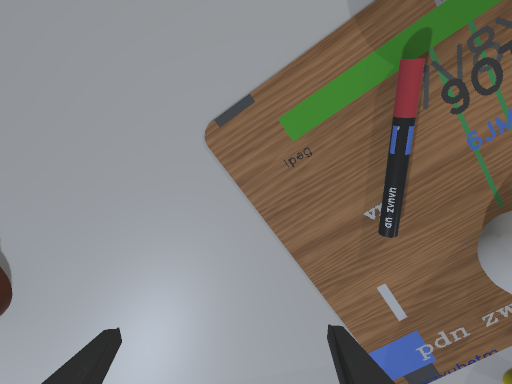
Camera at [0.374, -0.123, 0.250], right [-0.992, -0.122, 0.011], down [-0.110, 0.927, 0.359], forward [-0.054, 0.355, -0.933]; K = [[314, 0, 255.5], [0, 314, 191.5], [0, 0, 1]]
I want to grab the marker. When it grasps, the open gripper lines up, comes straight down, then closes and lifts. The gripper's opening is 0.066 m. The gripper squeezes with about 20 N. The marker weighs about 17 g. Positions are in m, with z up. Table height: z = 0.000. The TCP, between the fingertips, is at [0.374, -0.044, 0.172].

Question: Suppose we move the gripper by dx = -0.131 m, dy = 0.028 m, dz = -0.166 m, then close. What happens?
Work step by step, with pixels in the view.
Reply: Open fingertips: [350, 222] and [426, 221]
Their height above the table: 0.006 m
Way in: clear.
The fingers overlap it by 0.010 m from their tips.
Width at the pads: 0.015 m
Once gripped, the pads press on it head-on.
Weight: about 17 g
Center of mass: [398, 154], 0.060 m horizontally from the middle of where it's gripped
The pads can hold that.
Answer: It's held firmly, and lifts cleanly.
